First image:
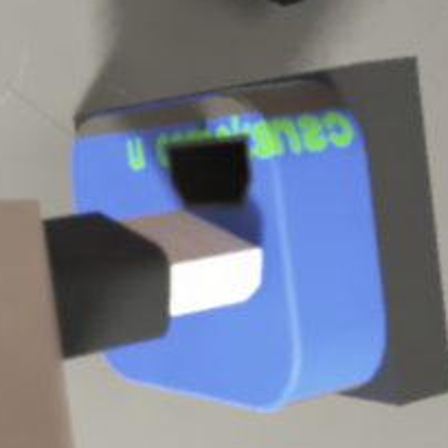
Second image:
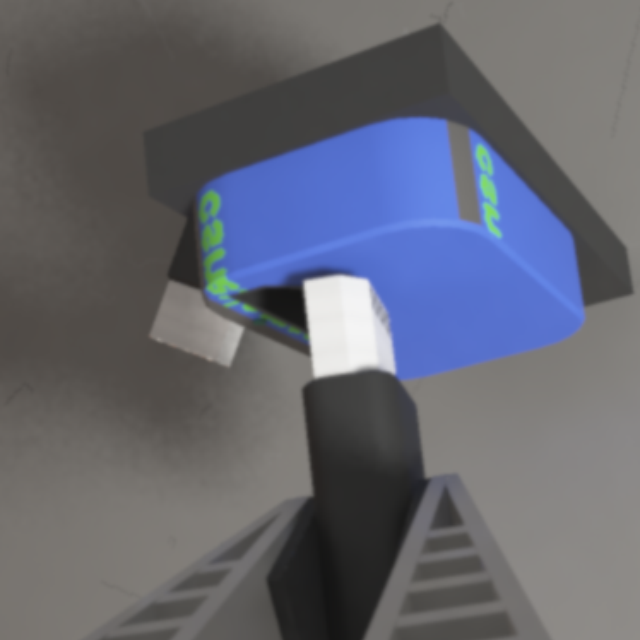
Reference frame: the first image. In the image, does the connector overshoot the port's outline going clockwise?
Yes.
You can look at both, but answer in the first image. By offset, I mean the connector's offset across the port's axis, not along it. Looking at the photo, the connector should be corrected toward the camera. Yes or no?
No
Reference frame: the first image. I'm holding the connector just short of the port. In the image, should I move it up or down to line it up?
up
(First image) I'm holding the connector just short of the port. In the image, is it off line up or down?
down
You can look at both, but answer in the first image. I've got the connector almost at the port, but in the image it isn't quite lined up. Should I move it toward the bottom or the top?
top
